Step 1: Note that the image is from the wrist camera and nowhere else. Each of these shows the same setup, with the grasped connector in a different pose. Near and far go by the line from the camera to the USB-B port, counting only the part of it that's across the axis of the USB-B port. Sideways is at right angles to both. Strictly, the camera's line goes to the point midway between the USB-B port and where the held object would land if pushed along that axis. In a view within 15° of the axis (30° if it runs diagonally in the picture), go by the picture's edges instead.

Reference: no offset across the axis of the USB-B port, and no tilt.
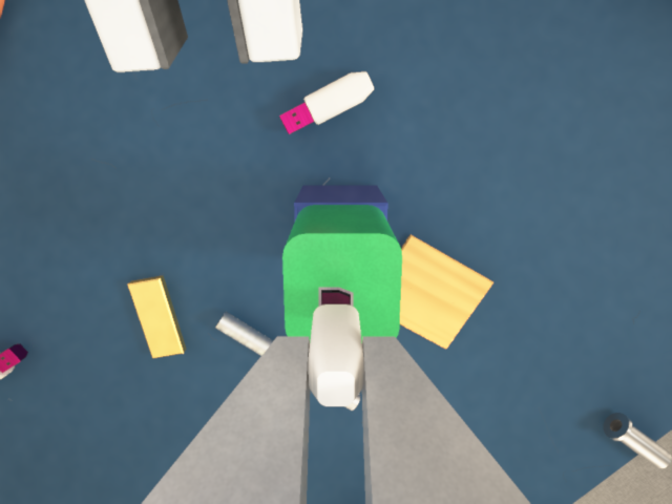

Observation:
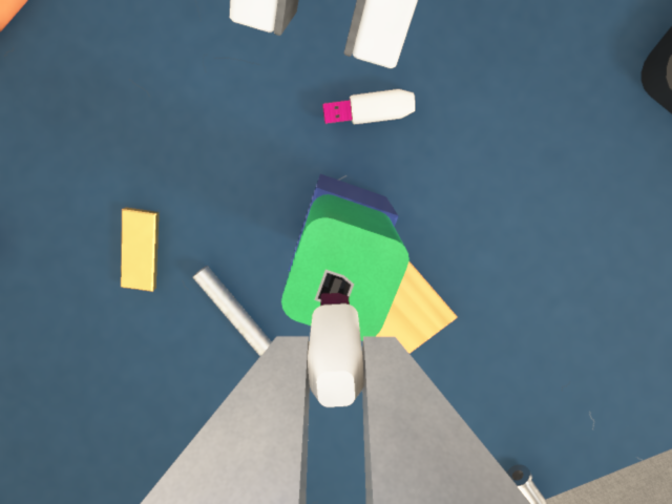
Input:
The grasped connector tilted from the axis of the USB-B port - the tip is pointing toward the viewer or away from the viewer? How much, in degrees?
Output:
0°

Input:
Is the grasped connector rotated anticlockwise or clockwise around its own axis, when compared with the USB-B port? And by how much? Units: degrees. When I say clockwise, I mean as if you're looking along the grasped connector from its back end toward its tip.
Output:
Anticlockwise, 23°

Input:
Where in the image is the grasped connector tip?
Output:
[335, 306]

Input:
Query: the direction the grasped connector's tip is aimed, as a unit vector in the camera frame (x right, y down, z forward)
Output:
[0.00, -0.28, 0.96]

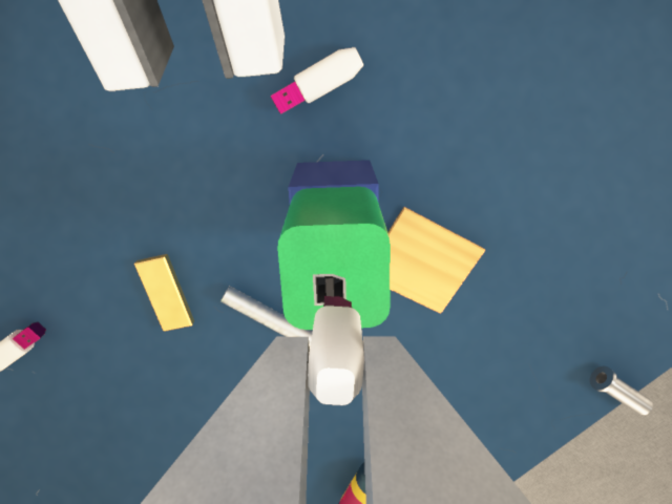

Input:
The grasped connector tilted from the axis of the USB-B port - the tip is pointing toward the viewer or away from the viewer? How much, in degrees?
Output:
Away, 9°

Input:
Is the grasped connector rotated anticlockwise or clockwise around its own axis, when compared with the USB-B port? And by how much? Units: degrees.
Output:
Clockwise, 5°

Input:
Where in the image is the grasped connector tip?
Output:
[337, 310]

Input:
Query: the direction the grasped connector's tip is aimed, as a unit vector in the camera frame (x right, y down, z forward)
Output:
[0.01, -0.24, 0.97]

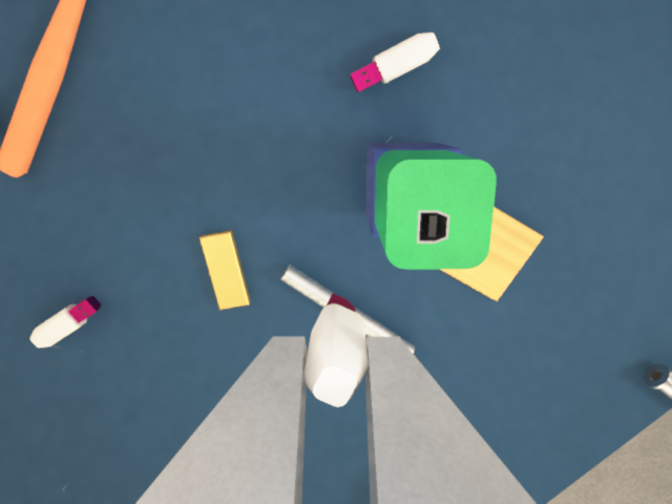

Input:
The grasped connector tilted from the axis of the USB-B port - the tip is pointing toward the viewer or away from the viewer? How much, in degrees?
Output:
Away, 3°

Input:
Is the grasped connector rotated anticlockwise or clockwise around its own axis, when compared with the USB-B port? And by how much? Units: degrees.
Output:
Clockwise, 25°

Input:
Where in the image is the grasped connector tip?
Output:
[338, 310]

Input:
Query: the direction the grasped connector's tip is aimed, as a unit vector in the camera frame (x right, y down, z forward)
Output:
[0.02, -0.24, 0.97]
